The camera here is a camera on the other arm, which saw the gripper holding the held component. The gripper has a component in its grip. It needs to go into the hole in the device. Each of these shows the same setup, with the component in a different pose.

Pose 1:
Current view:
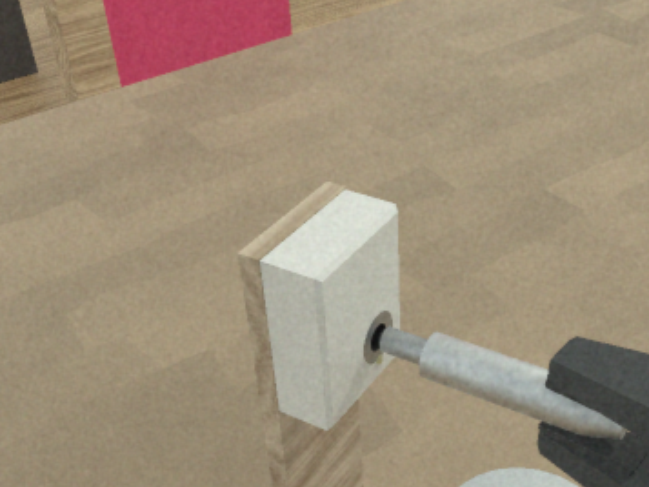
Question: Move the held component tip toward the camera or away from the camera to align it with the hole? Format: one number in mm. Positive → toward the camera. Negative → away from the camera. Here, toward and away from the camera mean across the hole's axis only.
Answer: 0
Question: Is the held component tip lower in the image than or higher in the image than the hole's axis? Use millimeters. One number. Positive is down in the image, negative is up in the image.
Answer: 0
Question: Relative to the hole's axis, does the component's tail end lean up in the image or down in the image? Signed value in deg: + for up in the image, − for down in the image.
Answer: 0
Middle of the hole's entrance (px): (378, 337)
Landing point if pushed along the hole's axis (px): (378, 336)

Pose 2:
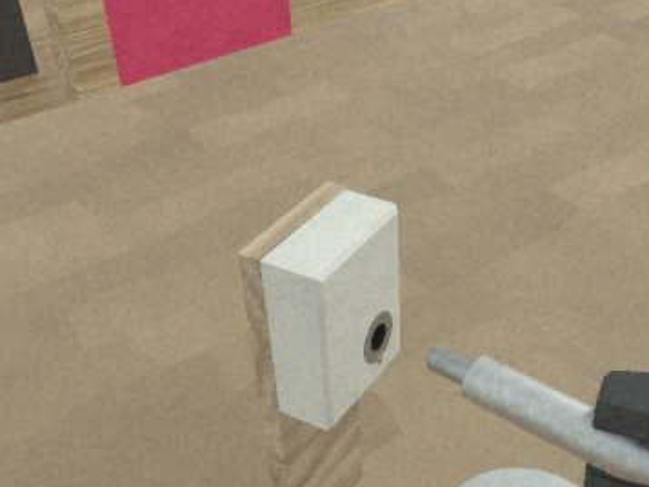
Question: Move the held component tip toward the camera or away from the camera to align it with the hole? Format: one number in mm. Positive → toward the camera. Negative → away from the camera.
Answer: 4
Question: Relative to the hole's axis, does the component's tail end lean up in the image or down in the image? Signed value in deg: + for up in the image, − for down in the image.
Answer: -6
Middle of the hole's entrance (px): (378, 337)
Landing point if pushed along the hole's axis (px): (385, 339)

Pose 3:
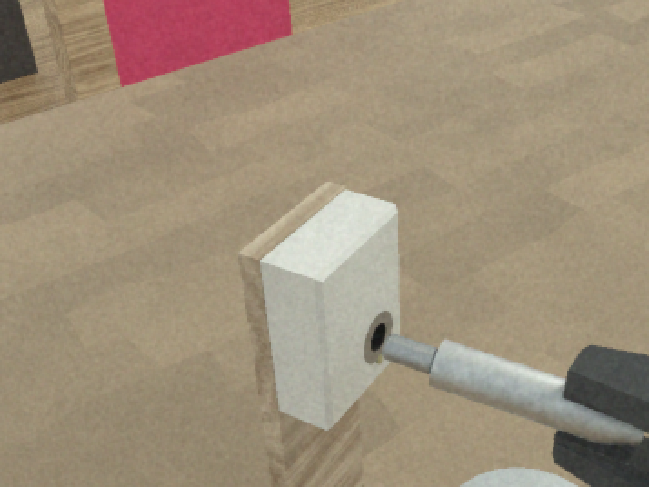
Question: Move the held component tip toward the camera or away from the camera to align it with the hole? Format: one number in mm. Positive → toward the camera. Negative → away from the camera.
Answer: -6
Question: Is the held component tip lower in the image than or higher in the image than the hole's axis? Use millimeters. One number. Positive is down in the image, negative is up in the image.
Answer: 1
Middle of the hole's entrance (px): (378, 337)
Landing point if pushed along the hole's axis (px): (364, 337)

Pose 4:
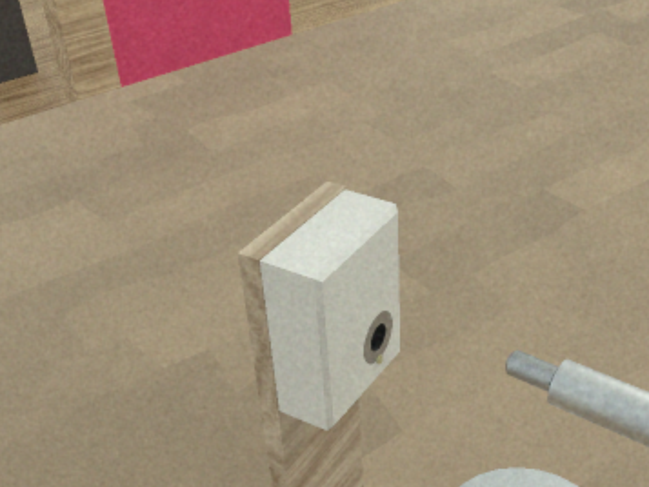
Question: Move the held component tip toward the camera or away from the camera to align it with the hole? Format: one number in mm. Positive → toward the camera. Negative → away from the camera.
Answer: 10
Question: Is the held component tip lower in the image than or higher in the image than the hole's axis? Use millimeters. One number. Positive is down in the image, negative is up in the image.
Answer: -4
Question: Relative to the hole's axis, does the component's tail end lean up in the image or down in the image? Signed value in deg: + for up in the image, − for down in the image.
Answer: -4
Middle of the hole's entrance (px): (378, 337)
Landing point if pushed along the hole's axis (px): (402, 324)

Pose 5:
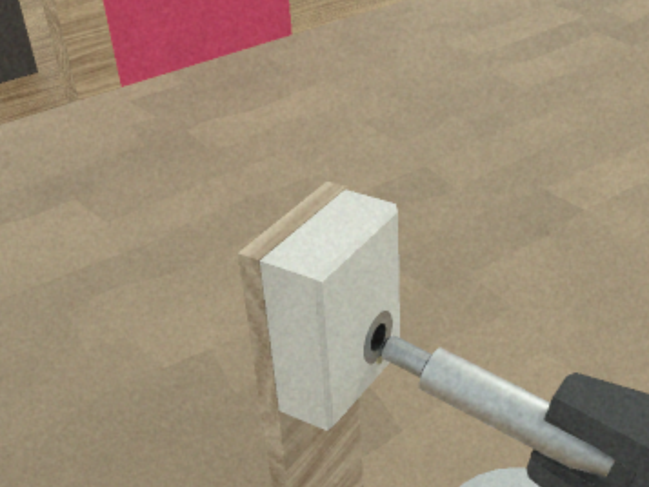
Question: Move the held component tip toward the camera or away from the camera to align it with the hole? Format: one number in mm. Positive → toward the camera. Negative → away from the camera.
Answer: 4
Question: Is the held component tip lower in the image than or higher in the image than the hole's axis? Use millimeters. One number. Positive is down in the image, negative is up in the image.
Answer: 1
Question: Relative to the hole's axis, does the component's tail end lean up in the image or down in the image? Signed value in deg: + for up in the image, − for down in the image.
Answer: -7
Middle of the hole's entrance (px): (378, 337)
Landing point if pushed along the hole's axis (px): (383, 344)

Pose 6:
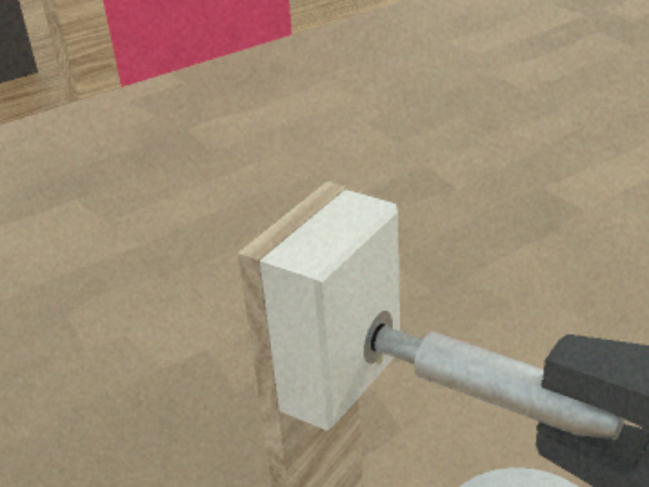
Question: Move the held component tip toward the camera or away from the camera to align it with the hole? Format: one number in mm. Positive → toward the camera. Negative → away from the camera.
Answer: 0
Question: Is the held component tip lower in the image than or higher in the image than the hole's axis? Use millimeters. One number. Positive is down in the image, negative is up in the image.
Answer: 0
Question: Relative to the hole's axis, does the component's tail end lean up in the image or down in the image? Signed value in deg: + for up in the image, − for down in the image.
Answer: 0
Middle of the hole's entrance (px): (378, 337)
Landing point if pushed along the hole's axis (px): (378, 337)

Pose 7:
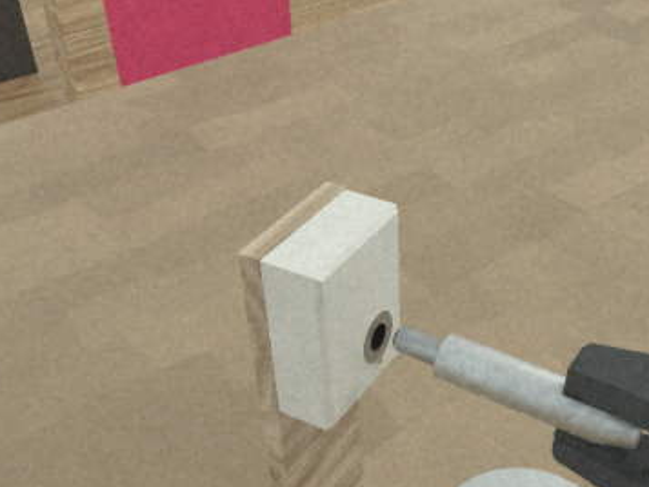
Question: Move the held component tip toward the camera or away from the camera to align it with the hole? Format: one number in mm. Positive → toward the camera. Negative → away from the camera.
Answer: 1
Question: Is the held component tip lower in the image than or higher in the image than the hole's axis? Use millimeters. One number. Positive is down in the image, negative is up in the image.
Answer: -1
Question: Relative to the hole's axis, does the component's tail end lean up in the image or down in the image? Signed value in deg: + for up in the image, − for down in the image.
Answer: -2
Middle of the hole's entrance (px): (378, 337)
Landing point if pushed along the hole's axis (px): (382, 332)

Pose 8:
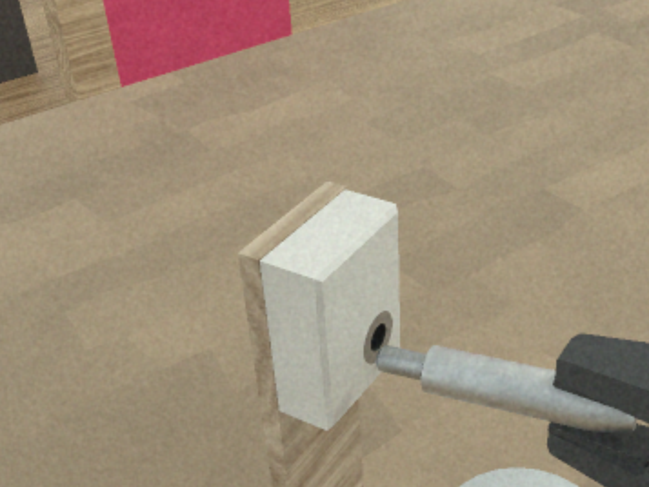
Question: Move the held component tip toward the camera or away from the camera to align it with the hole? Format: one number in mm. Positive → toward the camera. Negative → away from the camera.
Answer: -2
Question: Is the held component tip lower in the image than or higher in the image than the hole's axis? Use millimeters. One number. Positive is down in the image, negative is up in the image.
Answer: 4
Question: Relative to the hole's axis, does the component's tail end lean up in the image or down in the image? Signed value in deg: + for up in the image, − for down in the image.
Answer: 7
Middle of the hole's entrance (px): (378, 337)
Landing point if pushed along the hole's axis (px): (368, 353)
